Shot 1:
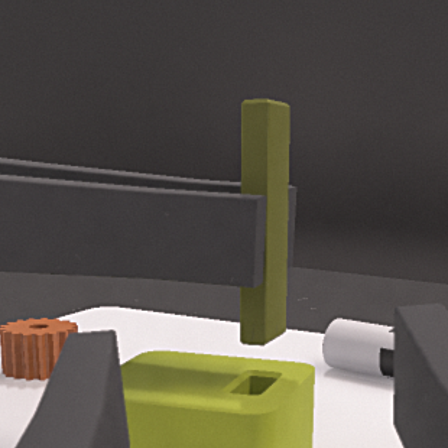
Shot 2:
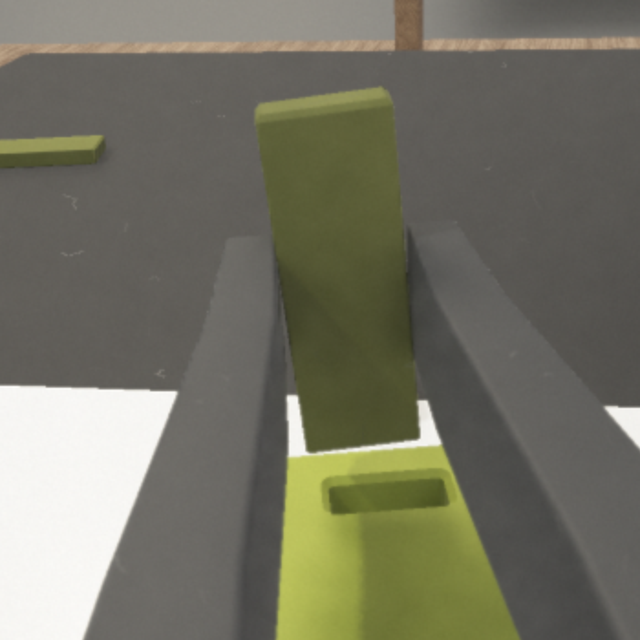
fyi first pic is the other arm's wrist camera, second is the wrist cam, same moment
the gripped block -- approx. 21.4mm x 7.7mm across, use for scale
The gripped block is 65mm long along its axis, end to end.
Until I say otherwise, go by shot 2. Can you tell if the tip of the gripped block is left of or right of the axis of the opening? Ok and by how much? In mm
left, 4.5 mm
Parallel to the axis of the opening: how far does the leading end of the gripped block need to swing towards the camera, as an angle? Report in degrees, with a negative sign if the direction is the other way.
1.3
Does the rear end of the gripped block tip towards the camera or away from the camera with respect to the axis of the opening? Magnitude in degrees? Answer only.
towards, 1.3°
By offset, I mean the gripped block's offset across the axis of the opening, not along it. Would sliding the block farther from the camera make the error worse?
Yes
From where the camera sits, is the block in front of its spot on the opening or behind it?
behind
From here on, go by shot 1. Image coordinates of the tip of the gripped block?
(263, 339)
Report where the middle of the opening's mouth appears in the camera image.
(253, 382)
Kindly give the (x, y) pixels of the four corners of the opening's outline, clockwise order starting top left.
(225, 391), (250, 370), (279, 373), (256, 394)
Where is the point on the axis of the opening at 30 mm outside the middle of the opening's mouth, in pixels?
(254, 278)
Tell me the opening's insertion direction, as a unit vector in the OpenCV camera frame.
[0.00, 0.96, 0.29]
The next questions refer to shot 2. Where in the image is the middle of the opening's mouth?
(387, 490)
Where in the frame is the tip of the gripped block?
(362, 438)
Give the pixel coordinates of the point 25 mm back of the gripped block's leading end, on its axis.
(348, 323)
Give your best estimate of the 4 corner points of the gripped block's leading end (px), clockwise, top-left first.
(308, 434), (412, 421), (417, 441), (310, 454)
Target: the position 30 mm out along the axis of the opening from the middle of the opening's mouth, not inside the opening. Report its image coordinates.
(383, 356)
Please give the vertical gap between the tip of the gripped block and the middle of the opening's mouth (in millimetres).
11.6 mm
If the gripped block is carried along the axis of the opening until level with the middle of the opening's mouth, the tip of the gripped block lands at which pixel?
(364, 487)
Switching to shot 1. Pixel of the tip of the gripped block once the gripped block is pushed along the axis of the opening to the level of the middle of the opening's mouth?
(262, 378)
